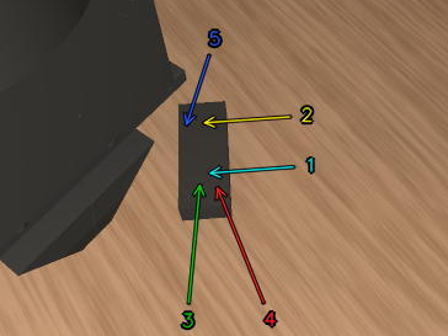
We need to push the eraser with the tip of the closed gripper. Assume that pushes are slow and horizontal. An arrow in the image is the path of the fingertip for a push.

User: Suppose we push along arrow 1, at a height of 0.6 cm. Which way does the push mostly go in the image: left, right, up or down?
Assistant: left

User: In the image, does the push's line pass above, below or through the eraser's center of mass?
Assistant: Below it

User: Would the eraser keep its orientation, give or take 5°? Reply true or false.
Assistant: false
